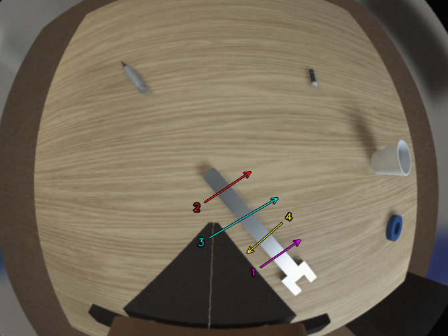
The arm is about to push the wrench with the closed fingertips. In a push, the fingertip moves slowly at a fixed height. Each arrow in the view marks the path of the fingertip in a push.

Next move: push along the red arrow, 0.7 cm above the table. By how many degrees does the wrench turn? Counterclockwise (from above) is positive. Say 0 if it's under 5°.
-21
